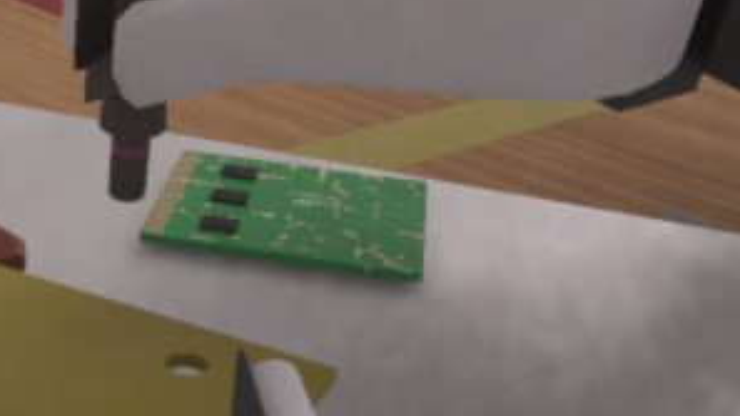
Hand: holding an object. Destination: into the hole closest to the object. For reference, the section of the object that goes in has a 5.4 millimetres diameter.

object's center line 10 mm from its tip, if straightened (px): (131, 125)
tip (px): (126, 193)
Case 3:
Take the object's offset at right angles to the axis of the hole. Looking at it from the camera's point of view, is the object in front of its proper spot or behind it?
behind
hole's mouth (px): (187, 363)
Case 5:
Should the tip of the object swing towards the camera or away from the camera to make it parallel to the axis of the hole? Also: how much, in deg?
9 degrees towards
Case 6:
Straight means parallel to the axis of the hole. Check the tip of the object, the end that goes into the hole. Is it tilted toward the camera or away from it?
Away from it
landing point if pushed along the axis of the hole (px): (117, 319)
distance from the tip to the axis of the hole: 15.5 mm
